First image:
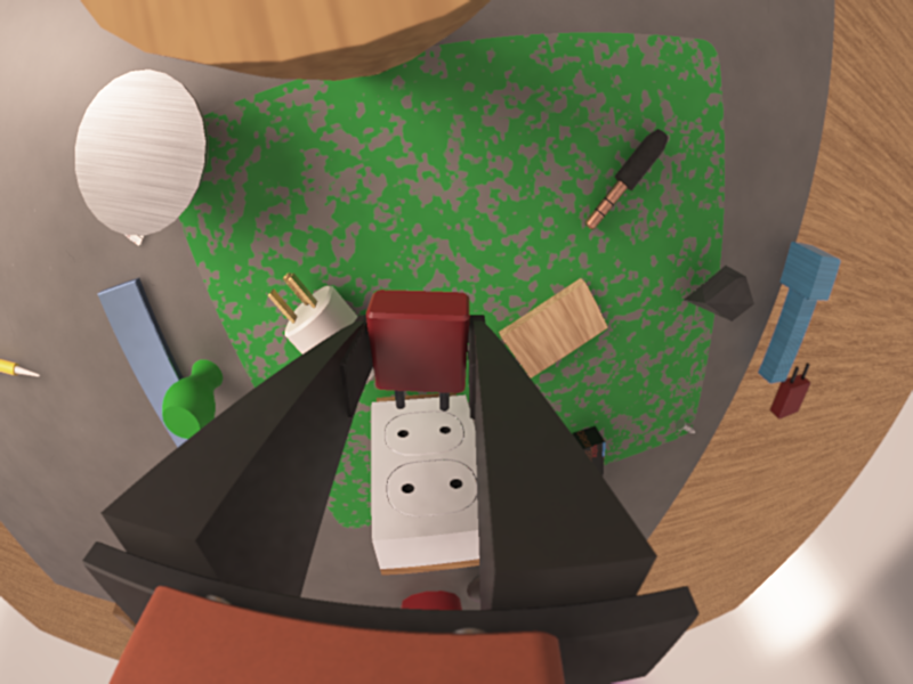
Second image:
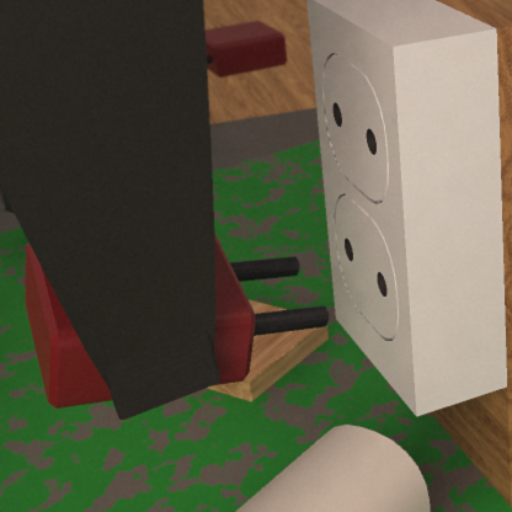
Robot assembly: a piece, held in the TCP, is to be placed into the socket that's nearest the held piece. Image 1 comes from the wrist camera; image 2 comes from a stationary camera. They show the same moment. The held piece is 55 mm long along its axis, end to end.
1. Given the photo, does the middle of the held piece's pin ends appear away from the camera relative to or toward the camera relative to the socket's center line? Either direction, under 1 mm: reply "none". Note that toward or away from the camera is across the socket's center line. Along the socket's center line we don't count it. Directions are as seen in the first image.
away
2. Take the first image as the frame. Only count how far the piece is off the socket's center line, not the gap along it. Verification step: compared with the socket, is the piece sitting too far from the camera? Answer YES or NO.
YES
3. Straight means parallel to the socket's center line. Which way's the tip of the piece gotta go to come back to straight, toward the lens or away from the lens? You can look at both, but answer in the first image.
Toward
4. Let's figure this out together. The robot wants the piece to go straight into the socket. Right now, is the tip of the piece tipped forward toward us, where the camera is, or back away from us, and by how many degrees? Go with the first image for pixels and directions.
Back away from us, 9 degrees.
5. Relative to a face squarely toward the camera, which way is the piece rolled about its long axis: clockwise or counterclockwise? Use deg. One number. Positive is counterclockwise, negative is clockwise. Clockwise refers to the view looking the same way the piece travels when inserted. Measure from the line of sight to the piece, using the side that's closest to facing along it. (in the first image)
-6
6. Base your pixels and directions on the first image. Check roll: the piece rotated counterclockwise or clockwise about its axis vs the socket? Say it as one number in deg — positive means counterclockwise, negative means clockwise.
-10
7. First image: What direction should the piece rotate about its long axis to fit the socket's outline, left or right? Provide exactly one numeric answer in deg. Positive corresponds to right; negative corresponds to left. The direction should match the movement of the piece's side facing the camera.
+10
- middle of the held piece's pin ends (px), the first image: [422, 407]
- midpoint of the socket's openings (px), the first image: [424, 431]
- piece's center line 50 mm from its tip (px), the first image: [419, 313]
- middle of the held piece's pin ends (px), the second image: [311, 290]
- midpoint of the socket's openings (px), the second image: [364, 266]
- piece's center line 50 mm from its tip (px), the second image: [63, 317]
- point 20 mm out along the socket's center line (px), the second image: [276, 289]
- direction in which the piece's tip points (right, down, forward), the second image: [0.87, -0.04, 0.48]
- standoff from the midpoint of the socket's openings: 12.4 mm
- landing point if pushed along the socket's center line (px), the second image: [365, 275]
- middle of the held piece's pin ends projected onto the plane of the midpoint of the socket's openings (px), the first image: [423, 428]
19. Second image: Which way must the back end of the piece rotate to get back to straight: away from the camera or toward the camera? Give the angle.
Away from the camera, 5°
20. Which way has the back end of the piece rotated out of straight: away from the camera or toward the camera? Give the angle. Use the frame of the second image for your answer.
Toward the camera, 5°
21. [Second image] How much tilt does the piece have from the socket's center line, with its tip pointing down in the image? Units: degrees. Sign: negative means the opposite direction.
+8
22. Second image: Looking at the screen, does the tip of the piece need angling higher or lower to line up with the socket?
Higher
